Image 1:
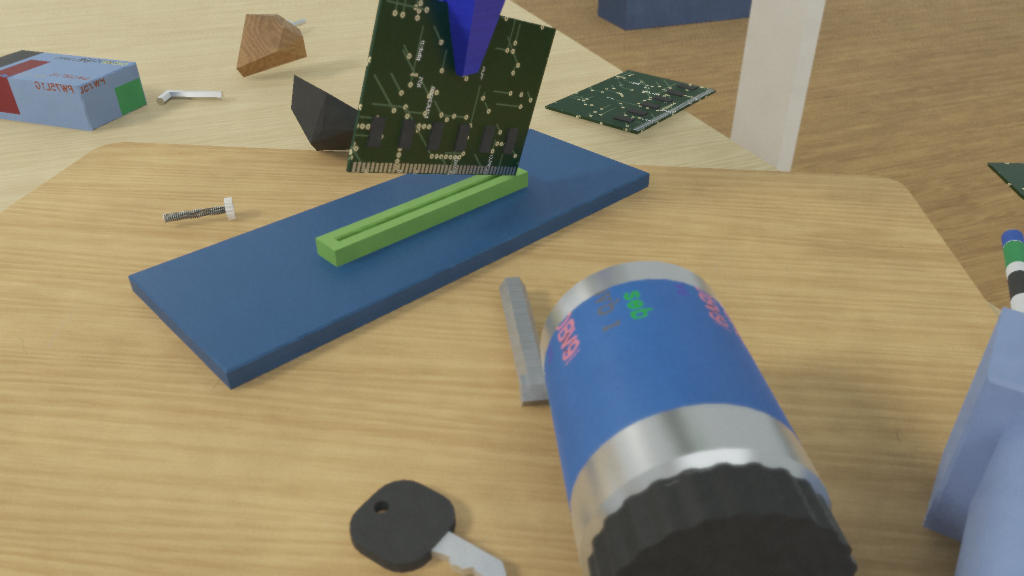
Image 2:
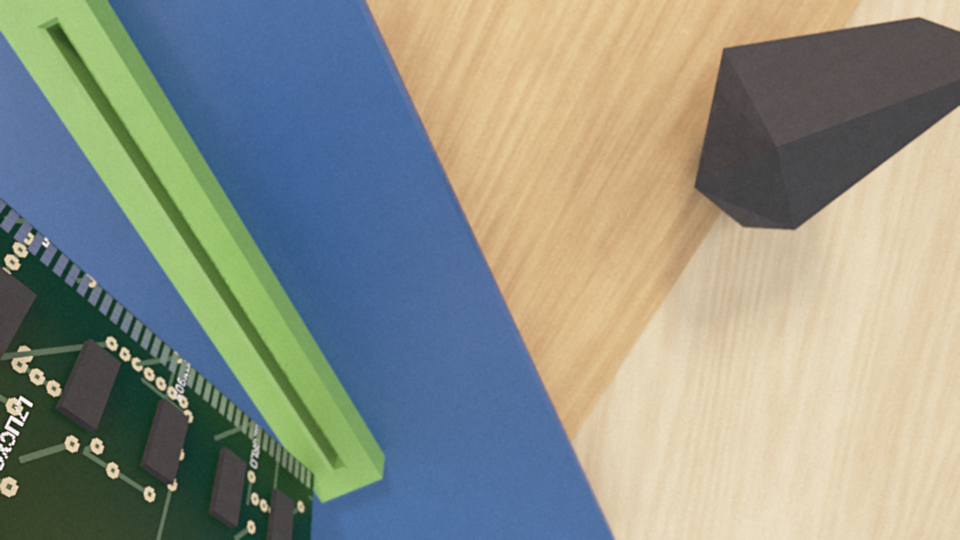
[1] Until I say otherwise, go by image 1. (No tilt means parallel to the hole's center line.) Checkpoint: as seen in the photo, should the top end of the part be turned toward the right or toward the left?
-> left
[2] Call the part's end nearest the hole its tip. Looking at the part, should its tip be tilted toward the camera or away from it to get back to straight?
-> away
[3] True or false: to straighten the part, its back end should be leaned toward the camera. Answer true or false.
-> true
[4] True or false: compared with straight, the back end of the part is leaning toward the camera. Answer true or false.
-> false
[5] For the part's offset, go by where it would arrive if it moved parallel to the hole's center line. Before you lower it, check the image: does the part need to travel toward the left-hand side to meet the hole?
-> Yes
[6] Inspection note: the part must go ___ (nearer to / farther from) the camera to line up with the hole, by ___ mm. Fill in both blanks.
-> Farther from, 4.1 mm
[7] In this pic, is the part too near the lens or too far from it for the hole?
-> Too near
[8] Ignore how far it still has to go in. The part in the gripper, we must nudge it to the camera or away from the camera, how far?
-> Away from the camera, 4.1 mm.
